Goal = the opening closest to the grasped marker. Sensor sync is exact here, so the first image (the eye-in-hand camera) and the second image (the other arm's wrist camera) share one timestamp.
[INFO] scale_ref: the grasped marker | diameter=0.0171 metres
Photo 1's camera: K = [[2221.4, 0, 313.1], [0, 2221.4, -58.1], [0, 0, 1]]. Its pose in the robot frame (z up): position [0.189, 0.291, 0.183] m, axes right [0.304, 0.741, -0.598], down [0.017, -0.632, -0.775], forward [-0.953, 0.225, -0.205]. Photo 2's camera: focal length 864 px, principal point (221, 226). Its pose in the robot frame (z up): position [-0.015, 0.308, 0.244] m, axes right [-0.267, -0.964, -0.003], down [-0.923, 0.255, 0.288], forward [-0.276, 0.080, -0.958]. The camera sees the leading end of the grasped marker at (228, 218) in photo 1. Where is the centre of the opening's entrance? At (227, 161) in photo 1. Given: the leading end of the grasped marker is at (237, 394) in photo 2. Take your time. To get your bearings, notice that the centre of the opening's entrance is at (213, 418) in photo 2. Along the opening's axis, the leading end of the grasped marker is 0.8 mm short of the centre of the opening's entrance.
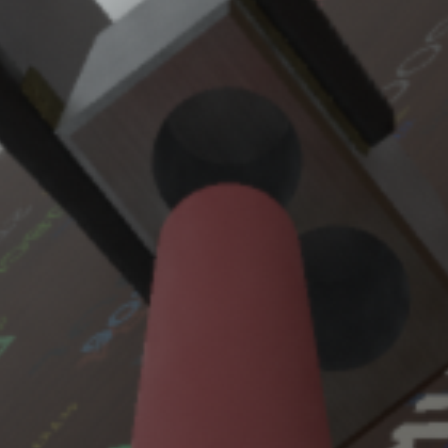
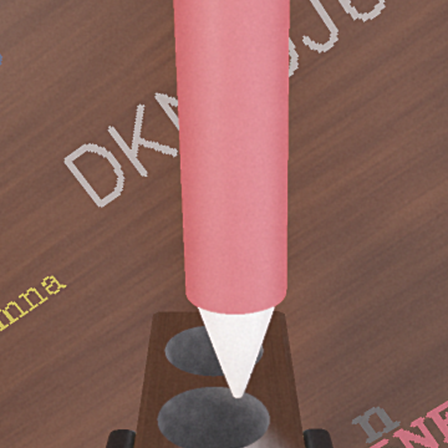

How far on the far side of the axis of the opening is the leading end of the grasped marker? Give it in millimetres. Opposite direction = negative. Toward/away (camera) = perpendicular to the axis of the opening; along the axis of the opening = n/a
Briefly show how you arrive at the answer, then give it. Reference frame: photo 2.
Leading end at (237, 394), opening at (213, 418)
Gap along the axis ≈ 0.8 mm
Pushed straight in, it lands at (237, 398)
Its miss has a component of 19.2 px farther from the camera
Scale that way ≈ 3.27 px/mm
Offset = 19.2 / 3.27 = 5.9 mm
Answer: 5.9

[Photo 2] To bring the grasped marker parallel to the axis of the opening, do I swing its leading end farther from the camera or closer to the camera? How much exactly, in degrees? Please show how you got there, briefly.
If it were straight, the grasped marker would be seen about 56° from end-on
It's seen about 56° from end-on
Its back end leans 56 - 56 = 0°
Answer: 0 degrees

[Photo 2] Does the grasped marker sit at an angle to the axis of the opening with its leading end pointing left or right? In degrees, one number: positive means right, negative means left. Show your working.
Leading end at (237, 394)
50 mm back along its center line: (233, 127)
If it were straight, that would be at (239, 126)
The difference has a component of 6.3 px left
At about 6.36 px/mm, that's 6.3 / 6.36 = 1.0 mm
Its back end leans asin(1.0 / 50) = 1° that way, so its leading end points right
Answer: 1
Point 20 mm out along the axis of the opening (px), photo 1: (226, 194)
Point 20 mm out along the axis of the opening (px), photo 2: (213, 316)
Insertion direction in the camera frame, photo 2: [0.00, 0.92, 0.39]
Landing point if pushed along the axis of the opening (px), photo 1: (228, 216)

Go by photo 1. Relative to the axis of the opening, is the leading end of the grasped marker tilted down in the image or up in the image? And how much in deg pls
Down, 1 degree
